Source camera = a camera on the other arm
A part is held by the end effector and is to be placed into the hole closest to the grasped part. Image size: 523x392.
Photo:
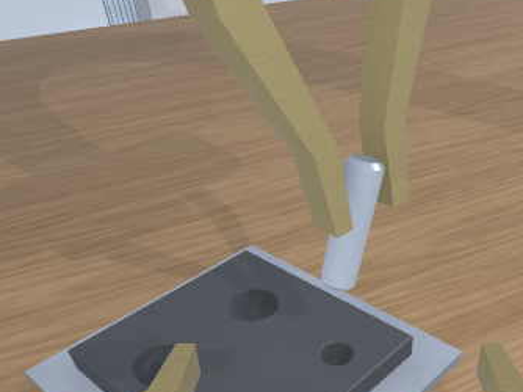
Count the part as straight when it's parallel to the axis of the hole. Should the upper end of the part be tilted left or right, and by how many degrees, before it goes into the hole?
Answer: Left, 14 degrees

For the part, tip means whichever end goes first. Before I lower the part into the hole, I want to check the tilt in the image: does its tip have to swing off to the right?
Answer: Yes

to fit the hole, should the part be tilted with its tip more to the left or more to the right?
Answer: right

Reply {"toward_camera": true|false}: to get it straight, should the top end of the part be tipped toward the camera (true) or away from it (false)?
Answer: {"toward_camera": true}

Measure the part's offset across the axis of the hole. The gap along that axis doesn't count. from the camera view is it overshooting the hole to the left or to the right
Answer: to the right

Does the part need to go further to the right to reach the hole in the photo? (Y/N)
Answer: N

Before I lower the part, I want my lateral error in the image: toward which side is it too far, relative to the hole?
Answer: The right.

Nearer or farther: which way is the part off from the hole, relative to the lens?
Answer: Farther

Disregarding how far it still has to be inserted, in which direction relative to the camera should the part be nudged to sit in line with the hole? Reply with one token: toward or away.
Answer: toward

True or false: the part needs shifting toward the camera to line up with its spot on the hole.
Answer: True
